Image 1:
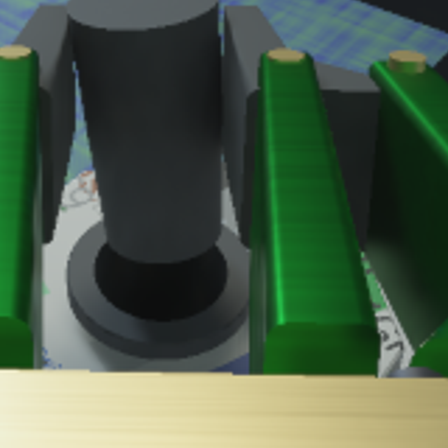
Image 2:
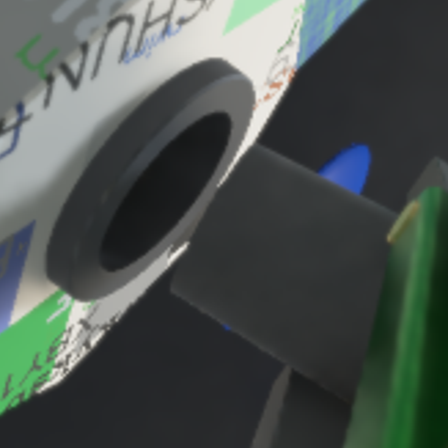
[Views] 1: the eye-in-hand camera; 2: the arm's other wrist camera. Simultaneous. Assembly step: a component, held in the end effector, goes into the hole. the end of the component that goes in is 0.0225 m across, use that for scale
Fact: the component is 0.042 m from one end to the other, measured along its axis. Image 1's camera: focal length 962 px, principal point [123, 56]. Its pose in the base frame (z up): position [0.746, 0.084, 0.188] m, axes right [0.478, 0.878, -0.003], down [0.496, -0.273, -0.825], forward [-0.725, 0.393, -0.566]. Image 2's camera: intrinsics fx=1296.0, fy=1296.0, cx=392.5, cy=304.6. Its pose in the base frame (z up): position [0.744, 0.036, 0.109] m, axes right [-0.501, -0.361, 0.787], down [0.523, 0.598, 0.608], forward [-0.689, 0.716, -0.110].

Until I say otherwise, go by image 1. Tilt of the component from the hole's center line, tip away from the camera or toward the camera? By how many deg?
Toward, 10°
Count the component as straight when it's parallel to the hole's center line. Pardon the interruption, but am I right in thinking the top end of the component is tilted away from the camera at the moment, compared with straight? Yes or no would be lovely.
Yes
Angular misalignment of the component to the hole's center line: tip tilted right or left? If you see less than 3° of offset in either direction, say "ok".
Right
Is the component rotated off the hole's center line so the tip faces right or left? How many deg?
Right, 6°
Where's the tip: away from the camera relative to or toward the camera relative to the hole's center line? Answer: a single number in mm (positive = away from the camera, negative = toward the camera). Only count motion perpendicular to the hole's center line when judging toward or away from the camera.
4.9
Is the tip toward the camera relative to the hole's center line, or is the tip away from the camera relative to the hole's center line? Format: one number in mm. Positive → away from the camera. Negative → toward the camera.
4.9
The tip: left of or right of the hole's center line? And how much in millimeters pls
Right, 0.3 mm
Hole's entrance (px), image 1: [160, 268]
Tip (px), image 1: [163, 227]
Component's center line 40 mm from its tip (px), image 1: [143, 13]
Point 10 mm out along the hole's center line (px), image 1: [161, 226]
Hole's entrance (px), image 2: [167, 192]
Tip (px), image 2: [213, 217]
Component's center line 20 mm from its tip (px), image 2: [360, 300]
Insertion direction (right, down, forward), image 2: [-0.79, -0.61, 0.11]
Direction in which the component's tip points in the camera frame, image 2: [-0.87, -0.49, -0.03]
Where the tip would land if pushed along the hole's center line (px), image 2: [182, 192]
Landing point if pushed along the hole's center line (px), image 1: [163, 247]
